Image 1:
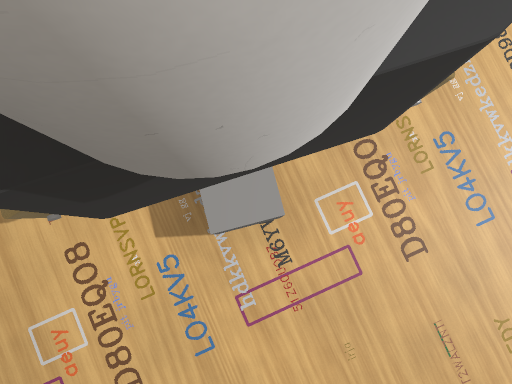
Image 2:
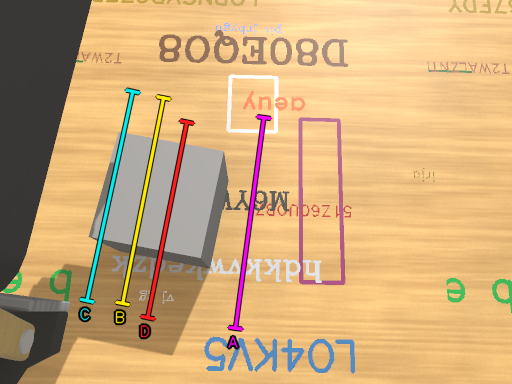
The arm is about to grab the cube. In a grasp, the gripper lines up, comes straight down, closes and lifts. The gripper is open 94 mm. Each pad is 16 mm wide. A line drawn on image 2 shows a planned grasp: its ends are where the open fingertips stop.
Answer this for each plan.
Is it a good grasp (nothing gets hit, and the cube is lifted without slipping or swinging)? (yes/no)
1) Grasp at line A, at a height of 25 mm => no
